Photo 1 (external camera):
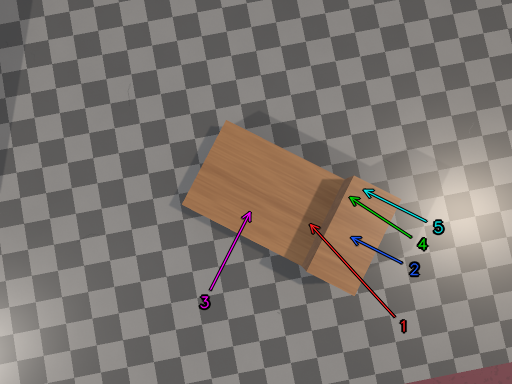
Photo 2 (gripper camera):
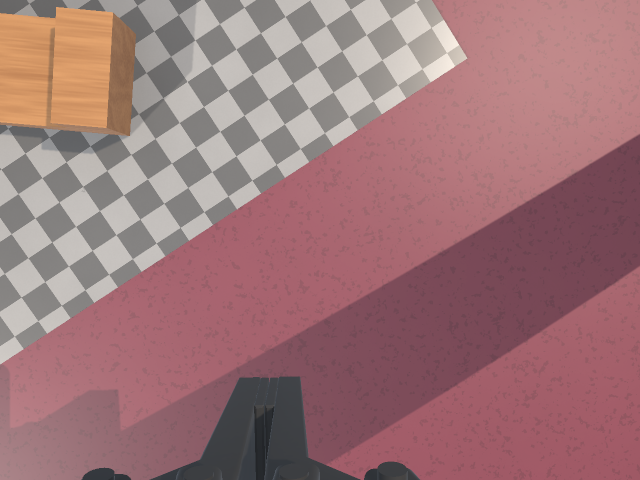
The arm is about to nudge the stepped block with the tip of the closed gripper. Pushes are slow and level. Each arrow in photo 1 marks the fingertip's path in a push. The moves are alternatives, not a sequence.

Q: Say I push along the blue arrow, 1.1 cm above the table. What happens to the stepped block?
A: It slides along with almost no turn.

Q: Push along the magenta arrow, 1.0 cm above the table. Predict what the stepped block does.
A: It slides, and turns clockwise by about 20° (seen from above).

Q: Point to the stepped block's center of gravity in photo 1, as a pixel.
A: (297, 210)
